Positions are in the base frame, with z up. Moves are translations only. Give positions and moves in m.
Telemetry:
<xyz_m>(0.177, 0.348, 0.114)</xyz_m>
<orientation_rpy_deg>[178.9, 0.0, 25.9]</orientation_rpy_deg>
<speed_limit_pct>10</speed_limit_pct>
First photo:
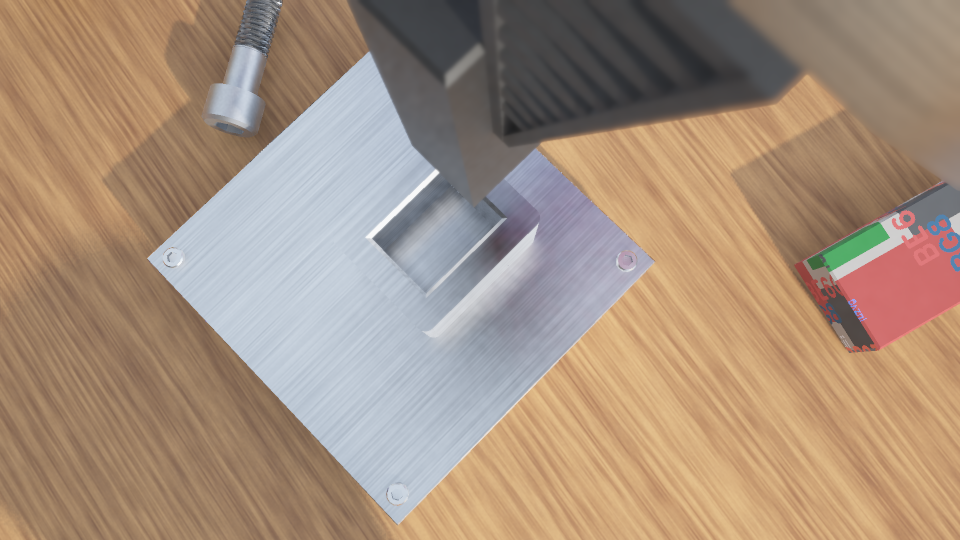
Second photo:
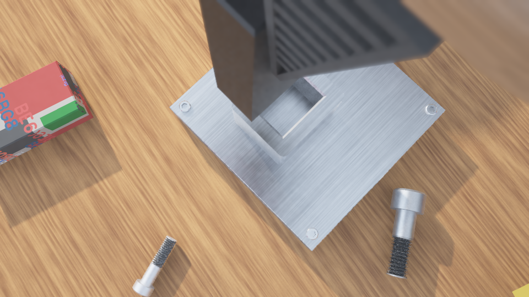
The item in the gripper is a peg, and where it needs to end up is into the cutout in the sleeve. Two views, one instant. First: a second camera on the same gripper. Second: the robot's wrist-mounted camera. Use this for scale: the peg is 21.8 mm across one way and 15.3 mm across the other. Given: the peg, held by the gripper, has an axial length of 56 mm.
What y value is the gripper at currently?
0.348 m
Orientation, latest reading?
[178.9, 0.0, 25.9]
